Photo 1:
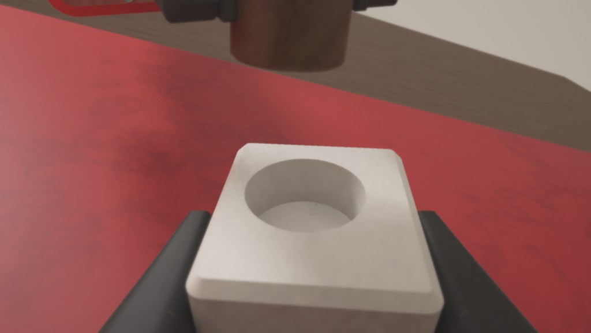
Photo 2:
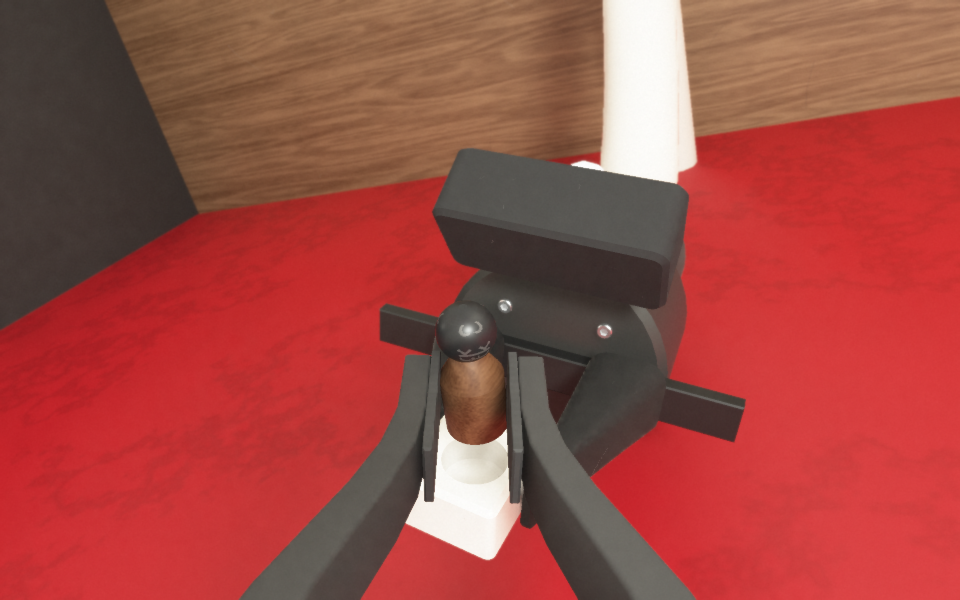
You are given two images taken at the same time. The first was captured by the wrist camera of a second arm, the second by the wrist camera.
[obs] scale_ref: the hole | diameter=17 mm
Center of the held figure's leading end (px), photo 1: (287, 58)
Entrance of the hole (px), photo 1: (305, 190)
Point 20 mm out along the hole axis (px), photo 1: (309, 45)
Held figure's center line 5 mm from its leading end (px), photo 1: (290, 16)
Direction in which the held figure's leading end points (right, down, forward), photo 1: [-0.08, 0.88, 0.47]
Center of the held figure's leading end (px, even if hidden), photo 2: (477, 422)
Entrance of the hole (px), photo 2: (474, 458)
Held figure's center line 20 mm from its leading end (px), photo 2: (469, 357)
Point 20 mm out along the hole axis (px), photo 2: (475, 397)
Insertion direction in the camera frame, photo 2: [-0.01, 0.84, 0.54]
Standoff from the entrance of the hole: 17.1 mm
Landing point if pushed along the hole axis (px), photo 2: (476, 474)
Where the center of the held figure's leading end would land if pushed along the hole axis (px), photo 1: (288, 171)

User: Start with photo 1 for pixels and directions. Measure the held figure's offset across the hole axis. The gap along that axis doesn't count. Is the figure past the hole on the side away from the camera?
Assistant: Yes

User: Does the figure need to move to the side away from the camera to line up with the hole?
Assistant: No

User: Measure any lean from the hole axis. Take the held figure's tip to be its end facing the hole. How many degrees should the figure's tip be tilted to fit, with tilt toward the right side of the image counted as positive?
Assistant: 4°

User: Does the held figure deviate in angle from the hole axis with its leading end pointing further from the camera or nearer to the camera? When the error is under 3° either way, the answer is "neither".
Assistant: Nearer

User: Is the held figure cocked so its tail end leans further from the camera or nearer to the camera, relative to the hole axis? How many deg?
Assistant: Further, 5°

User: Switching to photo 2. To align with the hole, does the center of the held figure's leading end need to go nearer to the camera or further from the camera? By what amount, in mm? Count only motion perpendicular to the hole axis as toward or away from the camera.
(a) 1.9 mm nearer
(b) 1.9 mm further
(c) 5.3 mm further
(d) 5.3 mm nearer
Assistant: c
